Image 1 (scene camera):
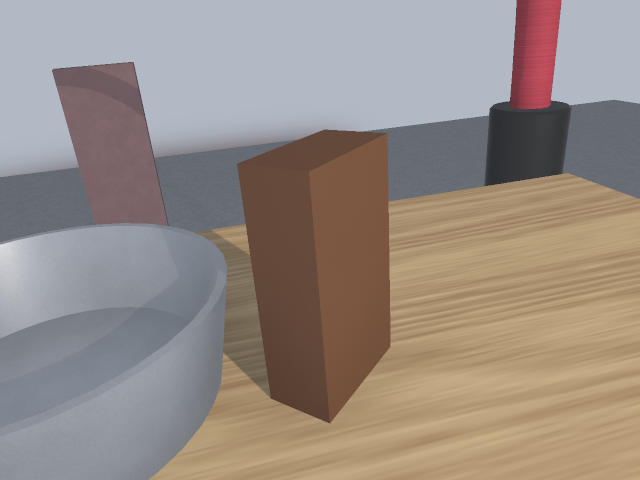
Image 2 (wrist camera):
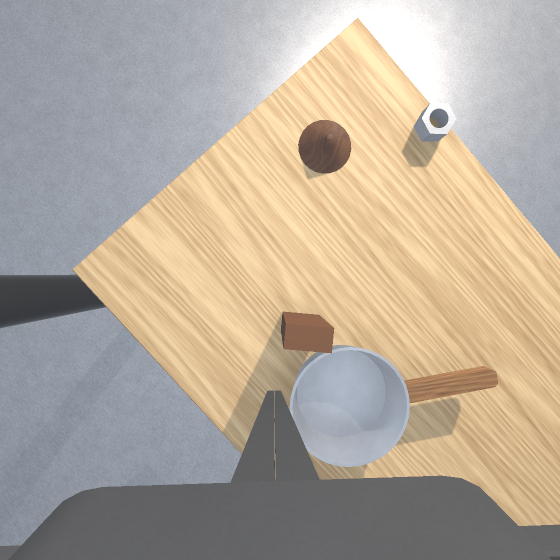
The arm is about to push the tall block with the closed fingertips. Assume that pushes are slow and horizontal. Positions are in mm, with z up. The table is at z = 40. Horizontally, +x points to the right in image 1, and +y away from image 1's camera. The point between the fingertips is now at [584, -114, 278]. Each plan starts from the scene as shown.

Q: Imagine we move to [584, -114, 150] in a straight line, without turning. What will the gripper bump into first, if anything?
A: Nothing

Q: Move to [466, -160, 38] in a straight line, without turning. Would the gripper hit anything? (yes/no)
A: yes

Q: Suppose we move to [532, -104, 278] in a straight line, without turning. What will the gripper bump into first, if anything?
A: Nothing

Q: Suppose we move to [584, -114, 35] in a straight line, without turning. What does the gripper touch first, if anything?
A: The tall block

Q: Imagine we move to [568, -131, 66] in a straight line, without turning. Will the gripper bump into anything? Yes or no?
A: Yes
